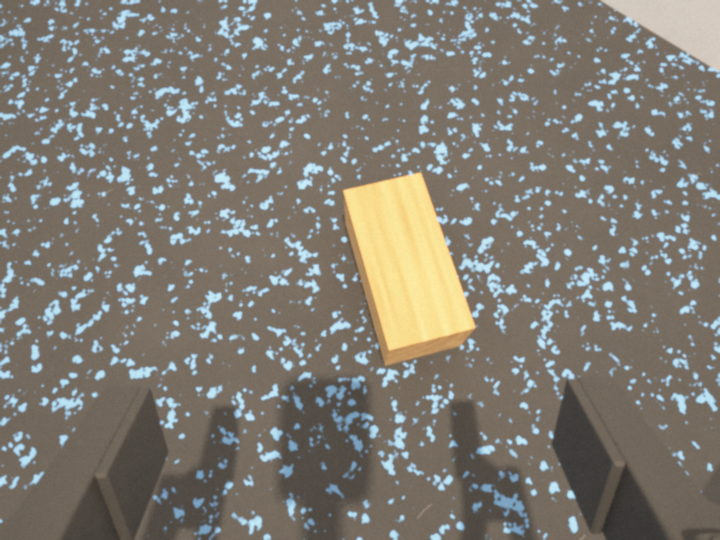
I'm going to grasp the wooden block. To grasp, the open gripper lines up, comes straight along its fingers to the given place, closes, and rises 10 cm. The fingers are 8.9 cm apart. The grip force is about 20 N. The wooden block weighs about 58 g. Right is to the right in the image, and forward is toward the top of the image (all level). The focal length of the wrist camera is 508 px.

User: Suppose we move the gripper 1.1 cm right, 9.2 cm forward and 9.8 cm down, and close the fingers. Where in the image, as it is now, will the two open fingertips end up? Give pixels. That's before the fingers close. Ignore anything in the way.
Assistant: (288, 234) and (478, 230)

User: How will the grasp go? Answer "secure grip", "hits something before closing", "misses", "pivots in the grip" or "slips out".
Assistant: secure grip

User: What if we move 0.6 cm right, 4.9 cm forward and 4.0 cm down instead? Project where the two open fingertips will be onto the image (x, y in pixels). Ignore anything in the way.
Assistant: (245, 276) and (513, 271)

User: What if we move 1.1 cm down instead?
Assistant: (177, 424) and (541, 416)

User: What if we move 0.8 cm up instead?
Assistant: (146, 417) and (571, 407)

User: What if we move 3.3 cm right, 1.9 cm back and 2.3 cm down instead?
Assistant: (315, 504) and (667, 496)

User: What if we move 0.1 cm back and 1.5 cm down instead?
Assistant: (181, 430) and (537, 422)
